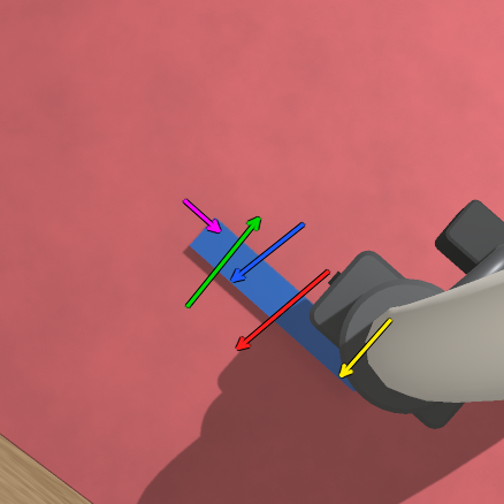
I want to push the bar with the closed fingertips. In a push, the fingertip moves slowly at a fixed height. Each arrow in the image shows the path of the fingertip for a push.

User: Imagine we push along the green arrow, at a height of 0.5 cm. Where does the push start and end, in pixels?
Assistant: From (187, 305) to (258, 219)

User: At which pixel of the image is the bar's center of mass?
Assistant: (285, 304)

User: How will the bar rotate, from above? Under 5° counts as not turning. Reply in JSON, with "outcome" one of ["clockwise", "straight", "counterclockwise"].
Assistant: {"outcome": "clockwise"}
